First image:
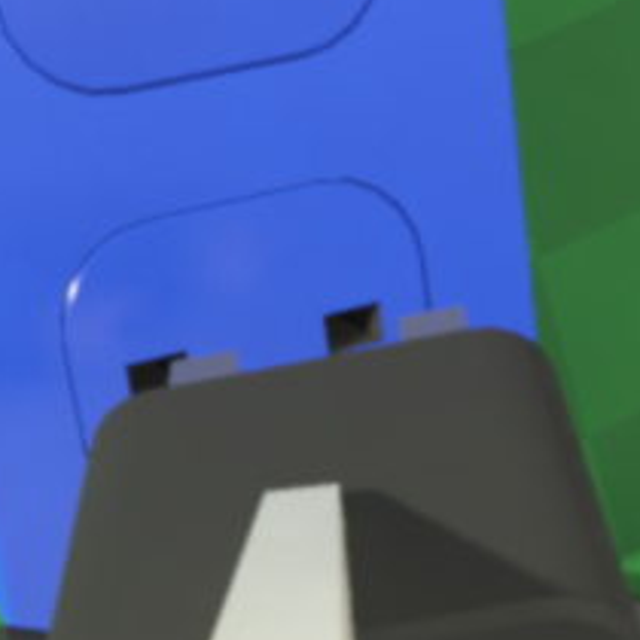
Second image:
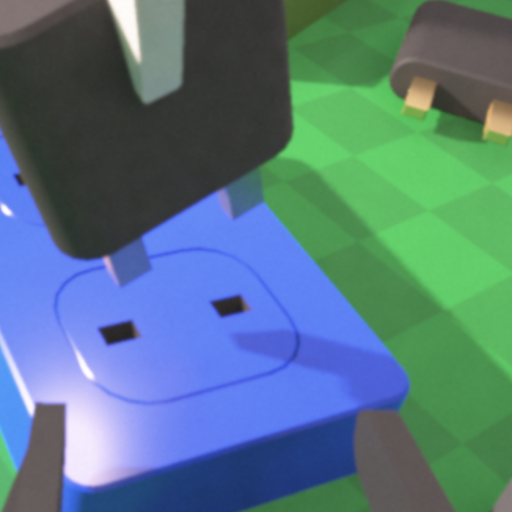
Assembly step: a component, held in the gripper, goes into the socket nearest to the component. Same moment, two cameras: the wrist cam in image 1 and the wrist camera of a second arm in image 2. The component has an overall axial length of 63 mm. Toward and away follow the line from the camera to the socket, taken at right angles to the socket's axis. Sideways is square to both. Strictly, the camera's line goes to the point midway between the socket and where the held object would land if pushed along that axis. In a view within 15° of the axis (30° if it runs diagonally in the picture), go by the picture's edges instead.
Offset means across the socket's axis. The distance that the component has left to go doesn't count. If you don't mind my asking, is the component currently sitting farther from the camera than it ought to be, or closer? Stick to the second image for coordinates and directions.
farther

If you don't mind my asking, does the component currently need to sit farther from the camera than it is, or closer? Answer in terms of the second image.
closer

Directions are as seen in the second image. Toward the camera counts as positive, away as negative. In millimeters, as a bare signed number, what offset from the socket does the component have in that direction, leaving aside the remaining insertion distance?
-3.3

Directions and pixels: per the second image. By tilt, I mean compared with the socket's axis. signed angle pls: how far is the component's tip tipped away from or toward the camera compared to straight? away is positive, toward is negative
+20°

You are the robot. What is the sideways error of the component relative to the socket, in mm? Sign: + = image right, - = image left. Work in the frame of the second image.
-1.2 mm

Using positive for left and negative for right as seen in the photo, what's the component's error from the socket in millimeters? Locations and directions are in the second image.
+1.2 mm

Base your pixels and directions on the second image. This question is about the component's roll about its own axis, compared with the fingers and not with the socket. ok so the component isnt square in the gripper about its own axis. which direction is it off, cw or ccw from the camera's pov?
ccw

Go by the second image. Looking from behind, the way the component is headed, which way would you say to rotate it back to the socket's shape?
Clockwise.

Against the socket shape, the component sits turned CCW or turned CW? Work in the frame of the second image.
CCW

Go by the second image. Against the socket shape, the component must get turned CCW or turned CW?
CW

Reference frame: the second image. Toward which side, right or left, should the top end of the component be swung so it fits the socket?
right
